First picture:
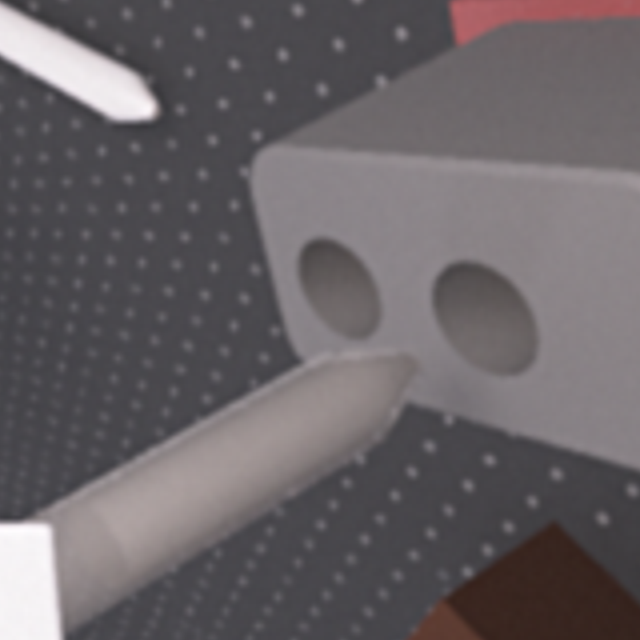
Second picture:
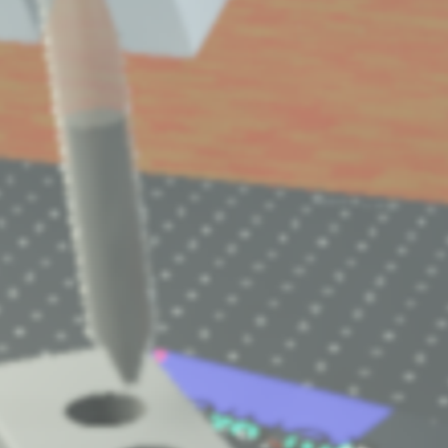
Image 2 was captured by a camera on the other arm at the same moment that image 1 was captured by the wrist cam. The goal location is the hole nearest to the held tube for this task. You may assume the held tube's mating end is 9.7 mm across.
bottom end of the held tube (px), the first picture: (415, 360)
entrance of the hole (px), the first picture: (483, 319)
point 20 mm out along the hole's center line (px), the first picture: (321, 419)
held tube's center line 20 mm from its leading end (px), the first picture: (259, 451)
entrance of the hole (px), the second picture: (106, 409)
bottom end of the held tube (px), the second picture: (131, 386)
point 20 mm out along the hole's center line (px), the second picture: (95, 278)
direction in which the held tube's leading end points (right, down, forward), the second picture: [0.04, 0.85, 0.53]
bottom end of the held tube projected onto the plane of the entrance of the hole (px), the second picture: (133, 418)
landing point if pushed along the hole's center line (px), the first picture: (452, 337)
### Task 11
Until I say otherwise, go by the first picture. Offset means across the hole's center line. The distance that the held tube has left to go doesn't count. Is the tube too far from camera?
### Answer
Yes
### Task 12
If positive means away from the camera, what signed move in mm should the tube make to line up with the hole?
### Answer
-5.0 mm
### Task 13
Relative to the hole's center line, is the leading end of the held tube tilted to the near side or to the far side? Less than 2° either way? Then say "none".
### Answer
far side
